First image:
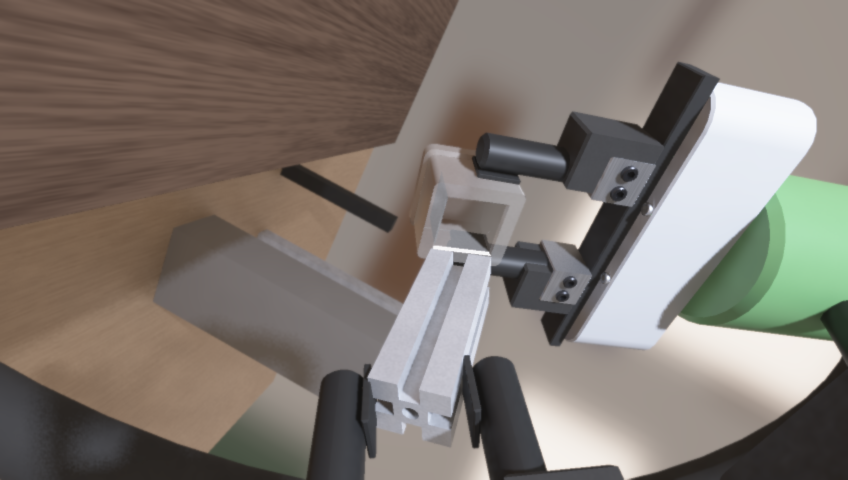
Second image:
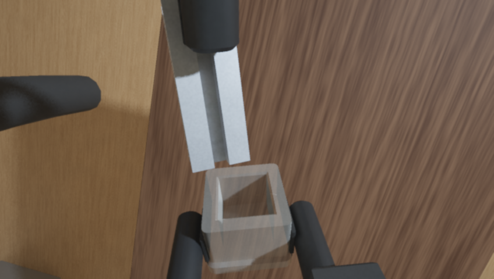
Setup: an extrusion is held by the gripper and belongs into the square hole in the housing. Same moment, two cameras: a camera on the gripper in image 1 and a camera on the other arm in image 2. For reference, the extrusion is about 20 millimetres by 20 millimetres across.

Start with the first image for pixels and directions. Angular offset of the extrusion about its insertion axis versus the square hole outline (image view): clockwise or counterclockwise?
counterclockwise
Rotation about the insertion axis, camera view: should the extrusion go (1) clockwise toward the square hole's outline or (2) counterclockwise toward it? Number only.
1
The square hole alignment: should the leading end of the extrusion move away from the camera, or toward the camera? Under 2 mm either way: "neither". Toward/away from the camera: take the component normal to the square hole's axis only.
toward
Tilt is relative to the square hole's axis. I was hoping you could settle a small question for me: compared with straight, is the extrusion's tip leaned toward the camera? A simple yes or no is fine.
No
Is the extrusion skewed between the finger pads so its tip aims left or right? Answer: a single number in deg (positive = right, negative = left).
21
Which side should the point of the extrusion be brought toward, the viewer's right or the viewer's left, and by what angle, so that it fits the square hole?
The viewer's left, 20°
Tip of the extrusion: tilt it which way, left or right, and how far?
20° to the left
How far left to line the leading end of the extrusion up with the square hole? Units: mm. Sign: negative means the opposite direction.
-7.4
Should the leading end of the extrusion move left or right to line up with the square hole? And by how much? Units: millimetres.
7.4 mm right
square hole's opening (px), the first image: (469, 227)
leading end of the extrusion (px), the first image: (460, 276)
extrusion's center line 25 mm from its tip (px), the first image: (441, 329)
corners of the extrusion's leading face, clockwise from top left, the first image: (431, 248), (491, 257), (488, 303), (432, 293)
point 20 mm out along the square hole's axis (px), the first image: (480, 263)
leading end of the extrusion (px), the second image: (217, 157)
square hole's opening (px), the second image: (244, 193)
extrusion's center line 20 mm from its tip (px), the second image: (208, 105)
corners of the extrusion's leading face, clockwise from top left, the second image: (188, 155), (236, 146), (250, 160), (192, 172)
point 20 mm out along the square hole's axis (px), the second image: (240, 156)
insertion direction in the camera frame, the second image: [0.06, 0.80, 0.59]
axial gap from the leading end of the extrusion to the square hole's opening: 16.9 mm
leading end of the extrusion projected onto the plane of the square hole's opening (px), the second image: (222, 188)
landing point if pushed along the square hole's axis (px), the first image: (453, 245)
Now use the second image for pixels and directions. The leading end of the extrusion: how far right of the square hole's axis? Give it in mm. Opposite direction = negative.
-8.7
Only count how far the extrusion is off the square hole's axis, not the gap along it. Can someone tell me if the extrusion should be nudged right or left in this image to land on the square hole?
It should be nudged right.
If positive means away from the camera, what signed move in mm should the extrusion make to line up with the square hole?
-4.4 mm
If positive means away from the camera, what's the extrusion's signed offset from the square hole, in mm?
+4.4 mm
